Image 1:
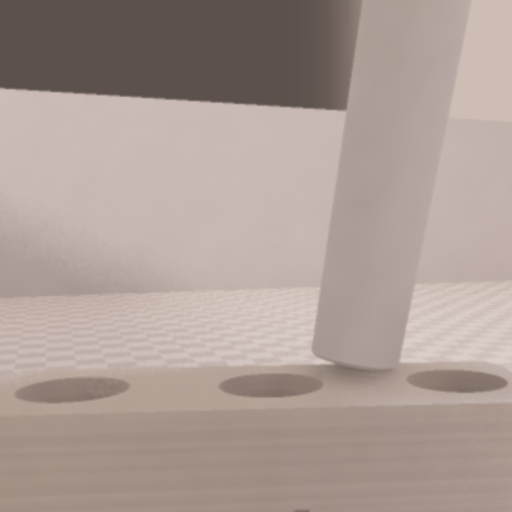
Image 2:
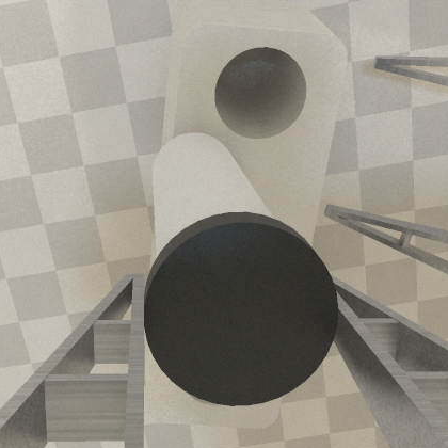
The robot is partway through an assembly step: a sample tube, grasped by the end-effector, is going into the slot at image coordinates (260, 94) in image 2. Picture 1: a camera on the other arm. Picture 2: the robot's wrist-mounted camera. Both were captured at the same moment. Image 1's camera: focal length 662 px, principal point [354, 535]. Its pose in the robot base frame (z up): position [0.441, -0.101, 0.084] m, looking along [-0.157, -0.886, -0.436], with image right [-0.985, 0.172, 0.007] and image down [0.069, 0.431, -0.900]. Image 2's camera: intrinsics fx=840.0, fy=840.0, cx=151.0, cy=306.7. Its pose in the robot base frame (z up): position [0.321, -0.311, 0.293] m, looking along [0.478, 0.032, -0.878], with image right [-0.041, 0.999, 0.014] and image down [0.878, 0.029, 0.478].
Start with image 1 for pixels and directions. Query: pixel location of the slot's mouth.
[456, 380]
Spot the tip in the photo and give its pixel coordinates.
[354, 361]
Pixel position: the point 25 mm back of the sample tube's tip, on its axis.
[370, 268]
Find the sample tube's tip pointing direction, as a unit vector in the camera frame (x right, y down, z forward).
[-0.18, 0.90, 0.39]
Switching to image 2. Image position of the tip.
[193, 173]
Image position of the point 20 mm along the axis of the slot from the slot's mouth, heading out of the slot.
[269, 112]
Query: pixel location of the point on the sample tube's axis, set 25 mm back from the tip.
[198, 188]
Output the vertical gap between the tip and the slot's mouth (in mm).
2.1 mm
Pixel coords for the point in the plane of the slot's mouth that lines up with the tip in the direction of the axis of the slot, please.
[193, 171]
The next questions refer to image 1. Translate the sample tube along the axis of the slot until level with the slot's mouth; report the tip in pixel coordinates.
[354, 368]
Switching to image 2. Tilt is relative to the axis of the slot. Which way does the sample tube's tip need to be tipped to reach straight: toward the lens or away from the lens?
Toward the lens, by 10°.
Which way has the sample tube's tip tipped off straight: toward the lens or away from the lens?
Away from the lens, by 10°.
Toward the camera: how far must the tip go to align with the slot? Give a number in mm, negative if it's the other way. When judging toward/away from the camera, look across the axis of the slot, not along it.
+16.3
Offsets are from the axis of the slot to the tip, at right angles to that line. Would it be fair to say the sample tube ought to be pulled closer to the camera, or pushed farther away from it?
pulled
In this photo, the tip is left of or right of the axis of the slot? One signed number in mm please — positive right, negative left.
-26.2
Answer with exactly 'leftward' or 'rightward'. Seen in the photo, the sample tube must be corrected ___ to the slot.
rightward
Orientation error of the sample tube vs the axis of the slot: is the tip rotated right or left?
left
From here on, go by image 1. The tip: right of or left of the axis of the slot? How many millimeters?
left, 28.5 mm
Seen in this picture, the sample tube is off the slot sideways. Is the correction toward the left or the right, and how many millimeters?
Toward the right, 28.5 mm
